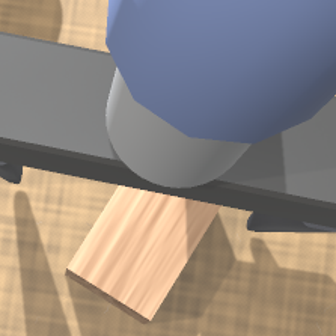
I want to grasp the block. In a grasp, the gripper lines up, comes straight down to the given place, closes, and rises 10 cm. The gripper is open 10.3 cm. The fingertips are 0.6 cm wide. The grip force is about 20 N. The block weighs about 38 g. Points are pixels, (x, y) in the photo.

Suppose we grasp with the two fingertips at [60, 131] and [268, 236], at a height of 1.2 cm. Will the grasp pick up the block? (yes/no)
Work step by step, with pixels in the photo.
Way in: clear.
The fingers overlap it by 1.1 cm from their tips.
Width at the pads: 4.1 cm
Once gripped, the pads press on it head-on.
Weight: about 38 g
Center of mass: [144, 236], 2.6 cm horizontally from the middle of where it's gripped
The pads can hold that.
Answer: yes
